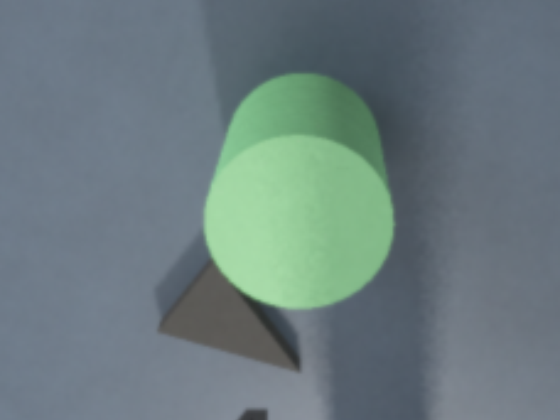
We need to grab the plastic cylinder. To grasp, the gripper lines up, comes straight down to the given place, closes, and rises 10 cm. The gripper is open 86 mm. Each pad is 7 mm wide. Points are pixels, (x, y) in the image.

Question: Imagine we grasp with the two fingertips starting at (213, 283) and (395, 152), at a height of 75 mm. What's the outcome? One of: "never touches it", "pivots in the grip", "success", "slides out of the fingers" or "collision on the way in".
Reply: success
